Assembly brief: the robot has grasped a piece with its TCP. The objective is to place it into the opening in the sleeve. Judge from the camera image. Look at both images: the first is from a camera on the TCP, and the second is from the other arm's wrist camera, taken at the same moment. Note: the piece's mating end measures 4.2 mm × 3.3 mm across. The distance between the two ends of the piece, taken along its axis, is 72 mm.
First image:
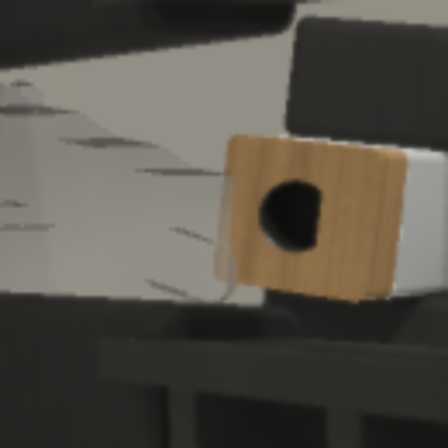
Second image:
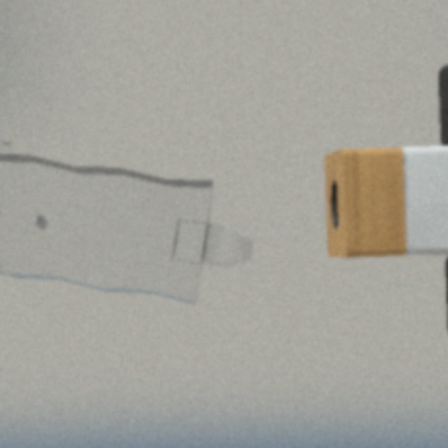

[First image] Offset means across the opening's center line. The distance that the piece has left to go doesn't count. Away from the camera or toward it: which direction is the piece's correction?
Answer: Toward the camera.
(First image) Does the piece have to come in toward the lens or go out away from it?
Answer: in
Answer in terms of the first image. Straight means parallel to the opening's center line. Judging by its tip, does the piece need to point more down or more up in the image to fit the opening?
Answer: up
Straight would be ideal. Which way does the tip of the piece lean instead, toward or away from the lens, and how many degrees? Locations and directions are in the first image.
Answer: Toward the lens, 6°
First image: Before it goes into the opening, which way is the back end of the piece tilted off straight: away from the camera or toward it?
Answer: The back end is tilted 6° away from the camera.
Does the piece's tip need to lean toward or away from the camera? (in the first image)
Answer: It needs to lean away from the camera.
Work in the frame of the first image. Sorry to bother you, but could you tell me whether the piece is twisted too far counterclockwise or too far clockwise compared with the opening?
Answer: Counterclockwise
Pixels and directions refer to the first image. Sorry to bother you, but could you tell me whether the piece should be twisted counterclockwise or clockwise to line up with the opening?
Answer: Clockwise
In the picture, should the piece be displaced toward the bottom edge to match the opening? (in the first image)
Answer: No
